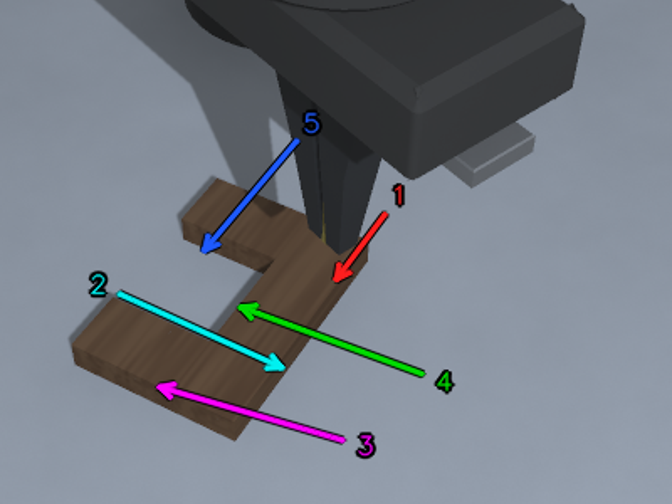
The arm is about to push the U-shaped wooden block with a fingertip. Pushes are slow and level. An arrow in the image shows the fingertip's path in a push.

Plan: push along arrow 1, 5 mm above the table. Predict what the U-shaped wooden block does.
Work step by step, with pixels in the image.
The push goes from [384, 214] to [336, 279].
In the image, it goes mostly down.
The center of mass is at [237, 306].
The push's line passes right of the center of mass.
Pushing down, right of the center of mass, turns it clockwise.
Answer: It slides, and turns clockwise by about 10° (seen from above).
